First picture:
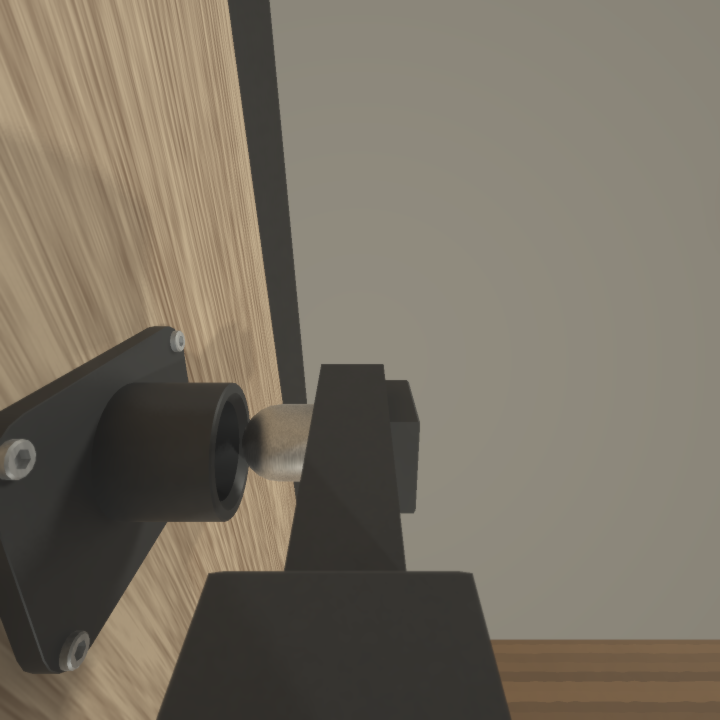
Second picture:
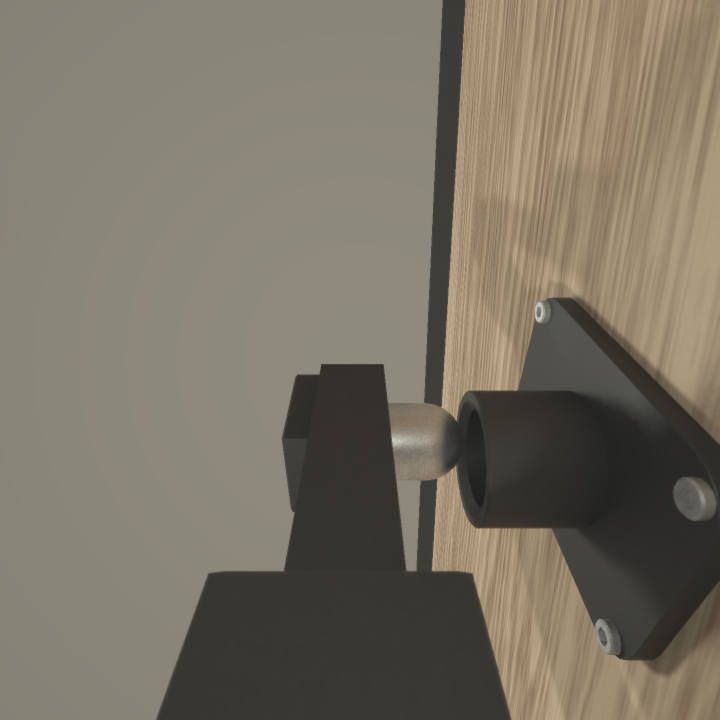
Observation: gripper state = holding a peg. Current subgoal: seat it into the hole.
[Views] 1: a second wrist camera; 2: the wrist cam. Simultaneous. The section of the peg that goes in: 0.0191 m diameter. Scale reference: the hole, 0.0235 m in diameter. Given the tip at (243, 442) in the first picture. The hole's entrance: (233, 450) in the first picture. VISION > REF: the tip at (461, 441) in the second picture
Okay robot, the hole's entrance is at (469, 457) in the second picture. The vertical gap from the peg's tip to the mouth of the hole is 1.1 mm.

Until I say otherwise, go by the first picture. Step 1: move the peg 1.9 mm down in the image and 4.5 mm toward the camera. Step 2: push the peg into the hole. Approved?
Yes. It's already straight, so go ahead.
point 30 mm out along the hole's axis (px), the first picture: (358, 450)
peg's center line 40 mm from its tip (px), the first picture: (402, 442)
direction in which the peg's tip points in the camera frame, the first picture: [-1.00, 0.00, 0.00]
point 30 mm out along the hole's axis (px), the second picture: (346, 457)
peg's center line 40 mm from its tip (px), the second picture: (302, 441)
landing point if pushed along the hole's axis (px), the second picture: (465, 441)
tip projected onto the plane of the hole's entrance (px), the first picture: (239, 442)
